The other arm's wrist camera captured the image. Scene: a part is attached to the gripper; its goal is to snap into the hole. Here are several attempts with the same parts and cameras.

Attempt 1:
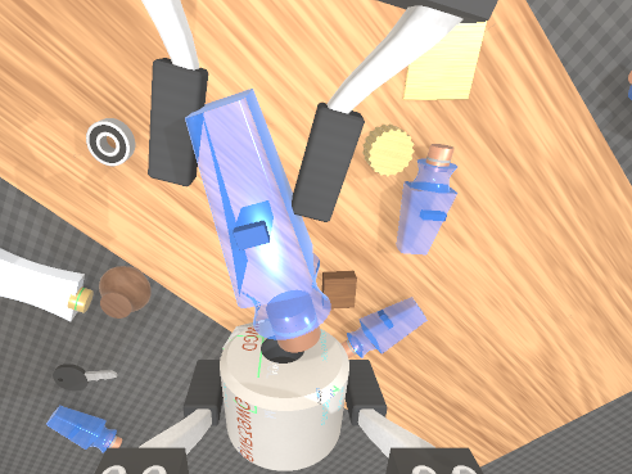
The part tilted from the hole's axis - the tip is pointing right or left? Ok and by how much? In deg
right, 16°

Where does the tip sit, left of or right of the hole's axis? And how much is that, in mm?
right, 4.7 mm
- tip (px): (299, 337)
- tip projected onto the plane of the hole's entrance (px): (299, 349)

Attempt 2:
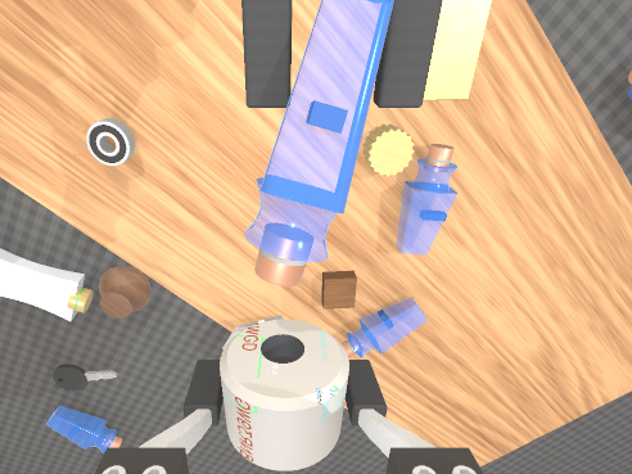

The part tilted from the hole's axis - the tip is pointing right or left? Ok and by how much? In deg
left, 15°

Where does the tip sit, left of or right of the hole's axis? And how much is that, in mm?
left, 1.5 mm
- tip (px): (277, 276)
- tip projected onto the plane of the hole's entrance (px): (277, 342)

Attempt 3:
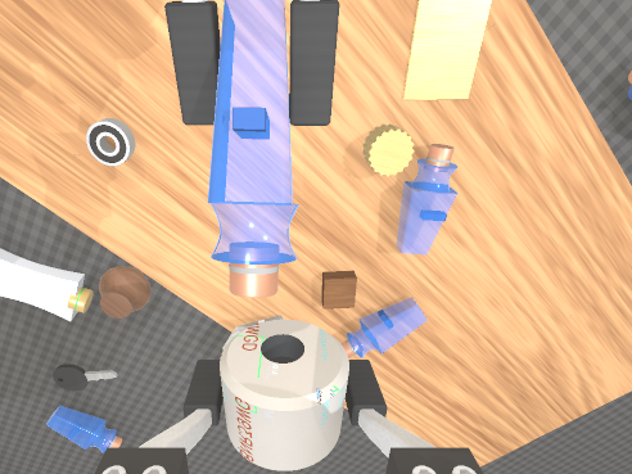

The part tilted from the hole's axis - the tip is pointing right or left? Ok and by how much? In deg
left, 2°

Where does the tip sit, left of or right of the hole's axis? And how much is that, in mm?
left, 7.5 mm
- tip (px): (253, 291)
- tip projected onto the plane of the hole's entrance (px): (256, 349)

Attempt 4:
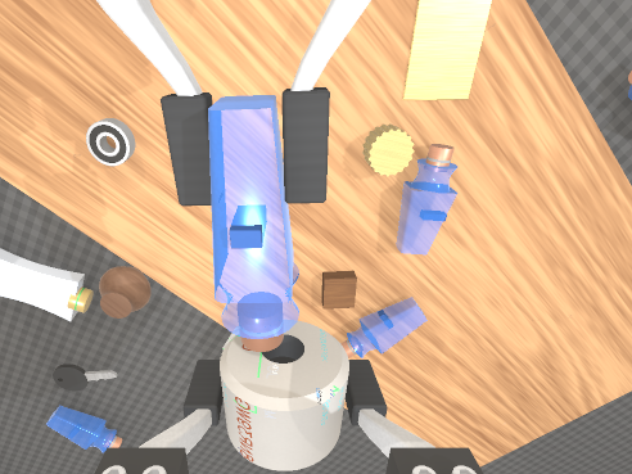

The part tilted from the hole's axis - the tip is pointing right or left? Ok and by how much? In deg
right, 2°

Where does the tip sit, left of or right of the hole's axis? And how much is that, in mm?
left, 5.8 mm
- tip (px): (262, 338)
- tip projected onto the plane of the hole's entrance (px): (262, 342)

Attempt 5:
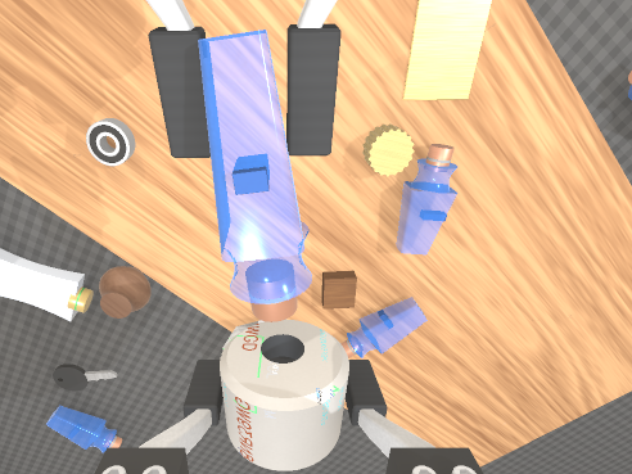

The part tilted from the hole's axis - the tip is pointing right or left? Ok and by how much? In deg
right, 7°

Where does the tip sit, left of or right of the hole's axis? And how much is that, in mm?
left, 2.1 mm
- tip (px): (275, 309)
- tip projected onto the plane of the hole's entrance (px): (275, 344)

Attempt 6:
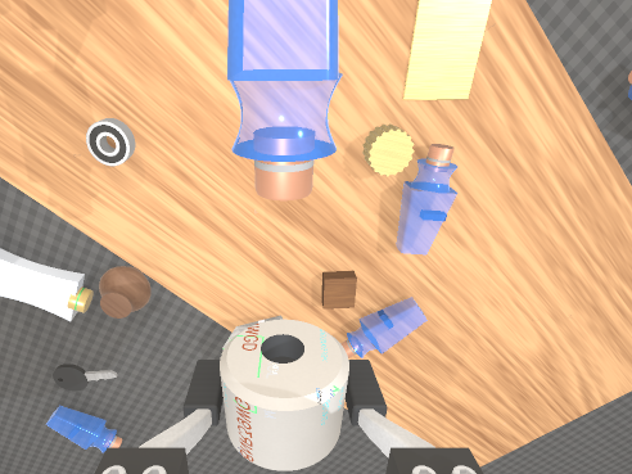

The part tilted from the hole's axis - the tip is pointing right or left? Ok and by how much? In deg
0°

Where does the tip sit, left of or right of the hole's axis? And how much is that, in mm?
0.0 mm
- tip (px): (283, 191)
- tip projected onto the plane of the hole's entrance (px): (282, 348)

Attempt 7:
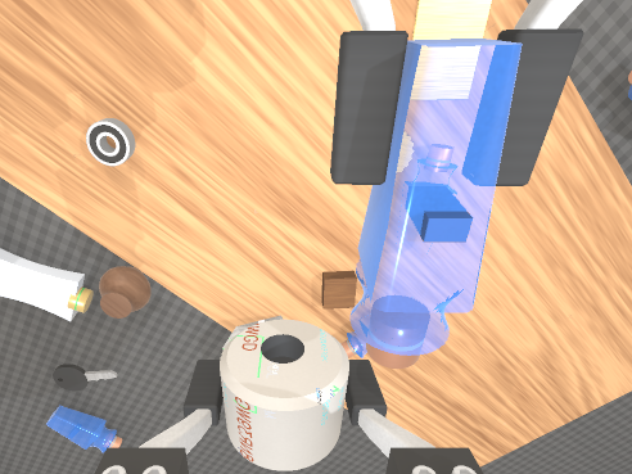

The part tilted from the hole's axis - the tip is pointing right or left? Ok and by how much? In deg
right, 1°

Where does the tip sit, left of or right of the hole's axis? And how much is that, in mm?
right, 28.0 mm
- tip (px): (392, 350)
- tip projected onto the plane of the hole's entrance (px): (384, 383)

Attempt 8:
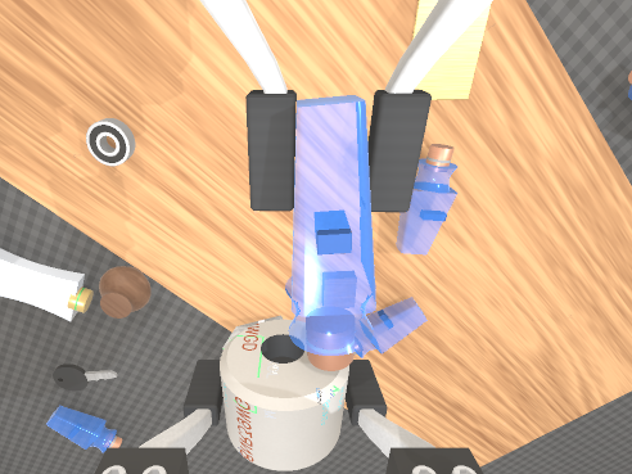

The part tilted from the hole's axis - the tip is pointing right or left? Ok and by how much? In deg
right, 5°

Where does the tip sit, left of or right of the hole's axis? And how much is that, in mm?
right, 13.2 mm
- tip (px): (330, 356)
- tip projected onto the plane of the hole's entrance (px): (329, 363)
